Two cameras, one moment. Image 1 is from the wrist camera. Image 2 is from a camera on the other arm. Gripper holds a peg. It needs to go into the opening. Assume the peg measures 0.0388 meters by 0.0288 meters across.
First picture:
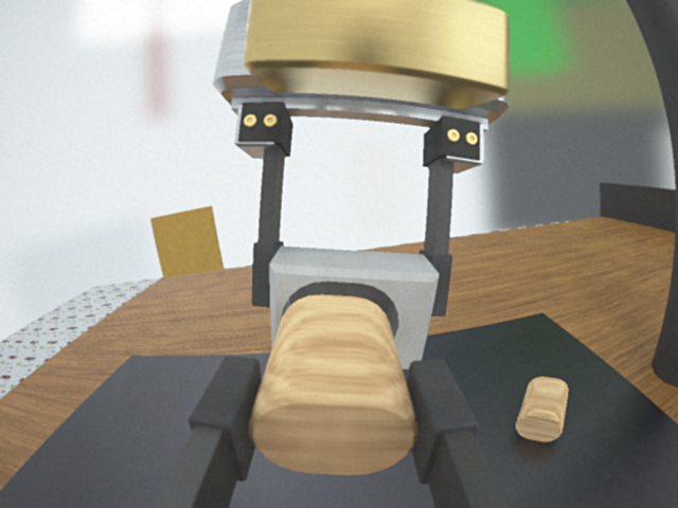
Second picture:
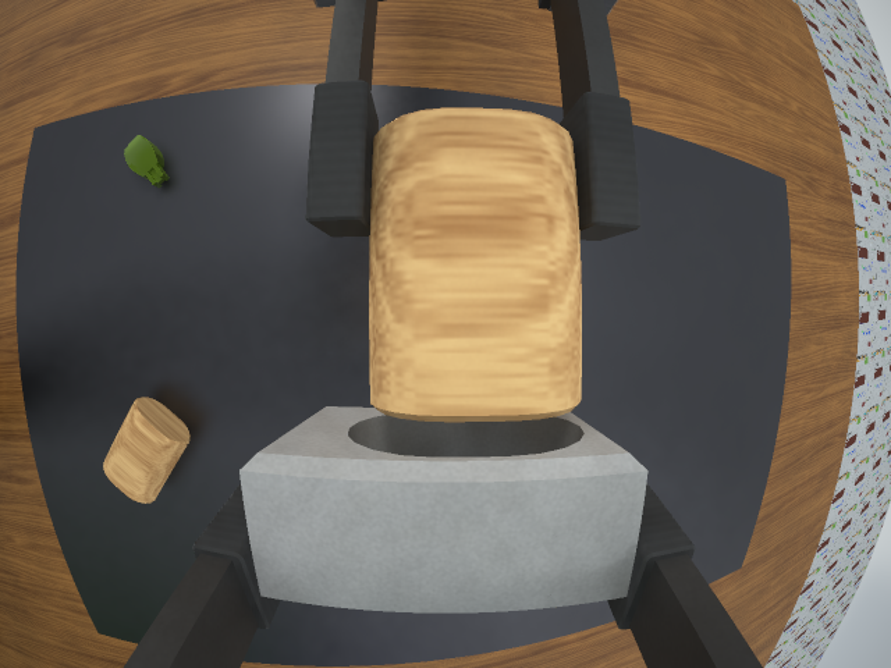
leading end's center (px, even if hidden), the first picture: [335, 330]
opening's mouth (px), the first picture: [340, 324]
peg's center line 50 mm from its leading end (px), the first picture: [333, 441]
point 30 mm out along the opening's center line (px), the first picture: [340, 375]
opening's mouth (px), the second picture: [466, 429]
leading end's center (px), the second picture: [475, 405]
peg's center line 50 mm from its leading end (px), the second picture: [473, 145]
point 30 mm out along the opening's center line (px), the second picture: [466, 266]
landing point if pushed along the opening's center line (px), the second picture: [475, 428]
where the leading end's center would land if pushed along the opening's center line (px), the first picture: [335, 324]

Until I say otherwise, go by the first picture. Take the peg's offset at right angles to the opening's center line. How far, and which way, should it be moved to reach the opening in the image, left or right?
2 mm right

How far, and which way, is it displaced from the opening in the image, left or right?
2 mm left

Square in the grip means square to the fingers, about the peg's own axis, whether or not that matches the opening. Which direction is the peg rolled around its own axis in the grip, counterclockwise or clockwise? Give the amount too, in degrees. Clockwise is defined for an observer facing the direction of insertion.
clockwise, 2.8 degrees

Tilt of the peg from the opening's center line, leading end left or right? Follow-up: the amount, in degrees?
left, 0.2 degrees

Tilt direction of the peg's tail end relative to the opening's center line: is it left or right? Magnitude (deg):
right, 0.2 degrees
